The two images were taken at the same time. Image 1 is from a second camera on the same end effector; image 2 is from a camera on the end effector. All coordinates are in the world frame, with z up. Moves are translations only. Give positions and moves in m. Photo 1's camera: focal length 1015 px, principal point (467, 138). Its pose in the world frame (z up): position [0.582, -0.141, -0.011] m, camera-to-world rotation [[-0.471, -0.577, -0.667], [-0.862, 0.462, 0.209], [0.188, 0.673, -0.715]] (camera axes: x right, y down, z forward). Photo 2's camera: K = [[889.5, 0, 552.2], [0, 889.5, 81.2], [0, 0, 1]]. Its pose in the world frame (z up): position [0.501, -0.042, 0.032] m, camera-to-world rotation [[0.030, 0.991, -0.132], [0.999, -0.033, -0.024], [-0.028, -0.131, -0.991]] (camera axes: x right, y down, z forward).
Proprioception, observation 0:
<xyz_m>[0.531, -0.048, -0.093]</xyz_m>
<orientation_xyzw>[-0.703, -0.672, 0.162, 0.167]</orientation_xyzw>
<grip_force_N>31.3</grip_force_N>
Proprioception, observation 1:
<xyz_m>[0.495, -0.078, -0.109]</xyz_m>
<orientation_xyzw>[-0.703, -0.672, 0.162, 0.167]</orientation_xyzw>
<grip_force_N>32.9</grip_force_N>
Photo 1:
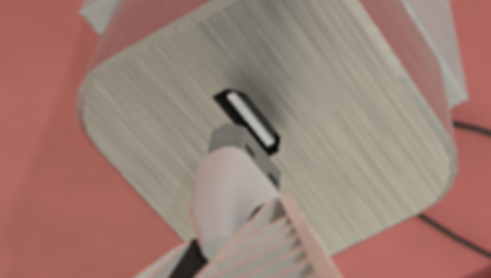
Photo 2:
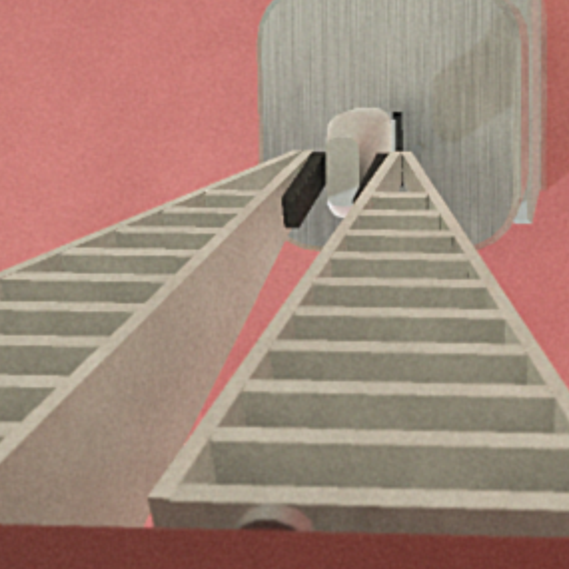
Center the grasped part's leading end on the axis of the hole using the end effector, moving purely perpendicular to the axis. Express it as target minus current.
[0.001, 0.000, 0.000]
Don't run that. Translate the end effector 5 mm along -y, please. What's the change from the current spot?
[0.000, -0.005, 0.000]
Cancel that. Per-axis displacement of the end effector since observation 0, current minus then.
[-0.036, -0.030, -0.016]
